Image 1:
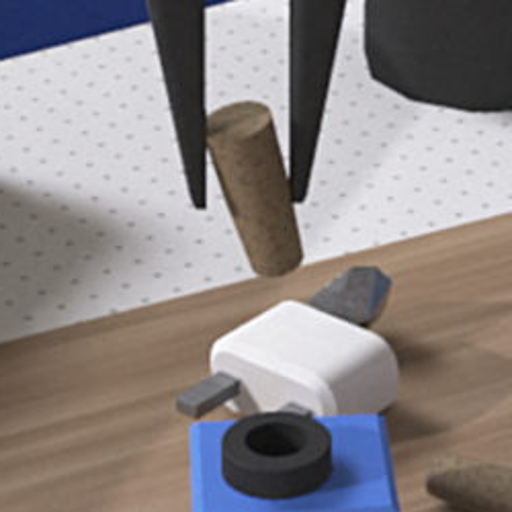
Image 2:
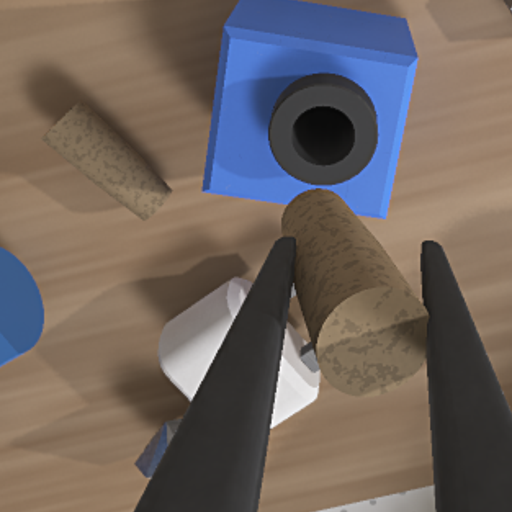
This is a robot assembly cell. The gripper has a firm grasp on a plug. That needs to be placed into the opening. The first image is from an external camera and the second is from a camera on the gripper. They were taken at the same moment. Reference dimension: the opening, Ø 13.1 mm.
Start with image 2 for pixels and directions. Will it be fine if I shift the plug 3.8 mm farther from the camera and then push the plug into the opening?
No. Swing the plug's back end 14° left and 5° farther from the camera, pivoting on its tip. Then make that move, and guide it straight in.
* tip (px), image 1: (277, 261)
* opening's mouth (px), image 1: (276, 439)
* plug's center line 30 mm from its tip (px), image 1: (239, 133)
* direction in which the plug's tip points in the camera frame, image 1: [0.16, 0.81, 0.57]
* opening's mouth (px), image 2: (323, 136)
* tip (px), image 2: (315, 221)
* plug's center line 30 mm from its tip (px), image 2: (368, 328)
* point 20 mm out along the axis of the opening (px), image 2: (320, 178)
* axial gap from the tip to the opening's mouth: 43.3 mm
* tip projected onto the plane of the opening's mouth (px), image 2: (323, 118)
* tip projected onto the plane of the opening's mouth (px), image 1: (280, 449)
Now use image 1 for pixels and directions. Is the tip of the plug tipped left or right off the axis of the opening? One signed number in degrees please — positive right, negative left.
13
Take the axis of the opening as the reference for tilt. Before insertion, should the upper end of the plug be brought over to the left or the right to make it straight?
right
